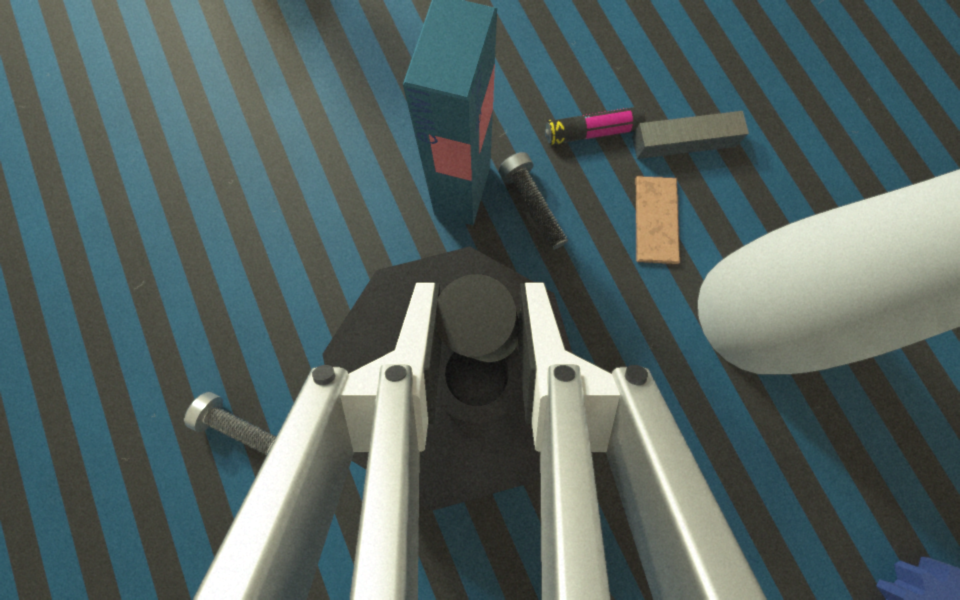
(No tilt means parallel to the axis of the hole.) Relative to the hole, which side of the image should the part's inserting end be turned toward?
Left
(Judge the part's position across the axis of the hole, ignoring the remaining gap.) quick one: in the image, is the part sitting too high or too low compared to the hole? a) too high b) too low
a
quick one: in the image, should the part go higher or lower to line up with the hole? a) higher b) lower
b
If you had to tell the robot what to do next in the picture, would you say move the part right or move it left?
I'd say move it left.
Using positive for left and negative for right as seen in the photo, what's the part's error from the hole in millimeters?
-4.1 mm
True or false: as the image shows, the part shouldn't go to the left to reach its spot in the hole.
False
